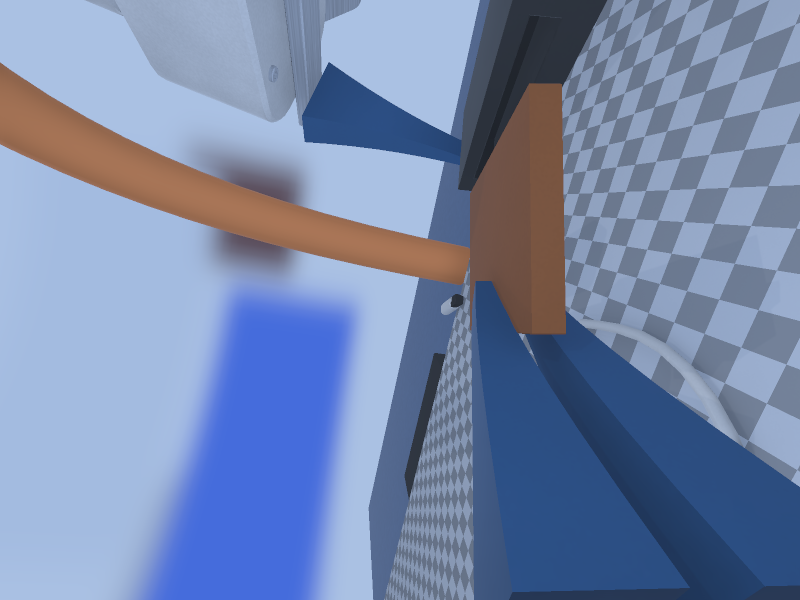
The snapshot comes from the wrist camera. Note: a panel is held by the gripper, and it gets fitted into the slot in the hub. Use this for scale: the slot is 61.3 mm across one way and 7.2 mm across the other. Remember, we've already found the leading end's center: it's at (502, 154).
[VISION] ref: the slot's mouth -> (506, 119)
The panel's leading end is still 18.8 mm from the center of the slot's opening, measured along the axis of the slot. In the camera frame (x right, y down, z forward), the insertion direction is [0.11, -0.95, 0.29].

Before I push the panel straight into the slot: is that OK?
No. Swing the panel's tail end 2° to the left and 14° toward the viewer, pivoting on its leading end. Move the panel 1 mm to the right and 7 mm away from the viewer. Then slide it straight in.

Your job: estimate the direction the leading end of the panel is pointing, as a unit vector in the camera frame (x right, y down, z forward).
[0.01, -1.00, 0.06]

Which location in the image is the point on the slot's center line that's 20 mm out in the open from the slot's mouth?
(504, 173)

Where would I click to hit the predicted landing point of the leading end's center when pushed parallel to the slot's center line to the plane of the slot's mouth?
(504, 101)
